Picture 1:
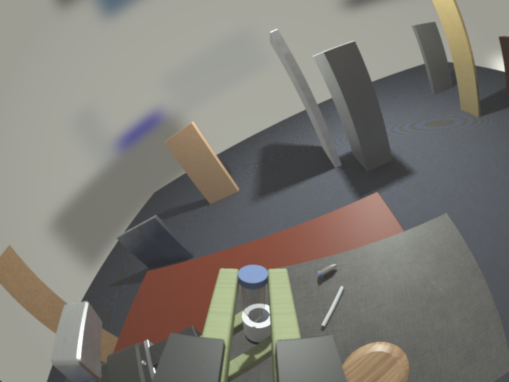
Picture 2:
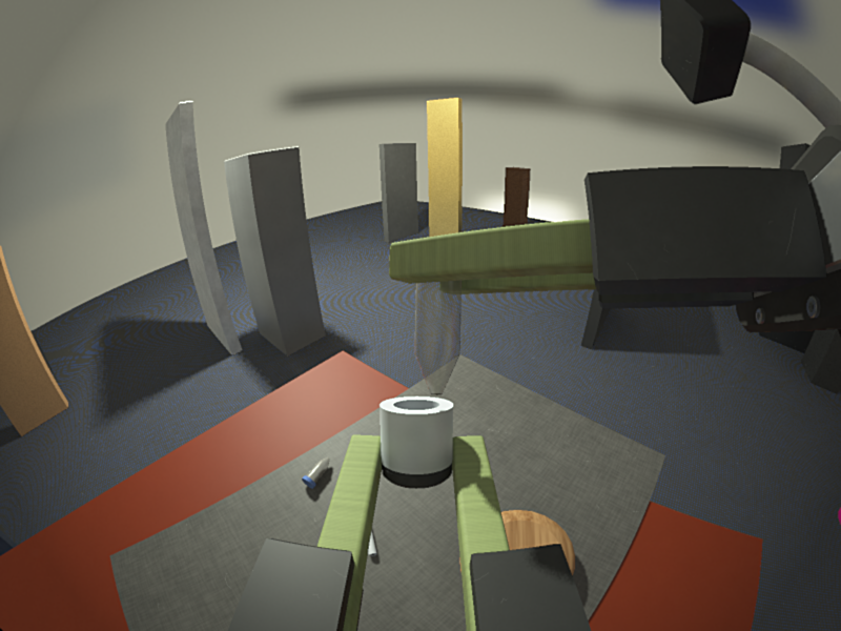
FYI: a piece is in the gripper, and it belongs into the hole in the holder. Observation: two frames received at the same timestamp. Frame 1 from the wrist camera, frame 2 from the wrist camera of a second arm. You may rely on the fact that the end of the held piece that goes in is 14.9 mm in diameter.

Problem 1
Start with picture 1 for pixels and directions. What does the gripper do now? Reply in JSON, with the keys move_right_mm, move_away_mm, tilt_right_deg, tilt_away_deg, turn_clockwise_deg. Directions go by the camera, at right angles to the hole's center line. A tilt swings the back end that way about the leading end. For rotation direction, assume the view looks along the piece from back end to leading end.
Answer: {"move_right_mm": 3.5, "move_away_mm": 9.4, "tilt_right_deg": -2, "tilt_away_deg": 0, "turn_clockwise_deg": 0}
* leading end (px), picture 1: [254, 320]
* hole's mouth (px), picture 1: [258, 315]
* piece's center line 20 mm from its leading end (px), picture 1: [253, 302]
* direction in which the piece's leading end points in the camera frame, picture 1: [0.01, 0.97, 0.25]
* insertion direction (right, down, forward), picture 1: [0.04, 0.97, 0.24]
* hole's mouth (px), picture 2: [416, 404]
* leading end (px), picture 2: [436, 394]
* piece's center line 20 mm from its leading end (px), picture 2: [437, 333]
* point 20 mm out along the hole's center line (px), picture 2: [416, 348]
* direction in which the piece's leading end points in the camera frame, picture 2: [-0.02, 1.00, -0.07]
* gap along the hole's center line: 5 mm
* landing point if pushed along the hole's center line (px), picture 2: [436, 409]
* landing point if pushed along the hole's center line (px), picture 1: [254, 324]
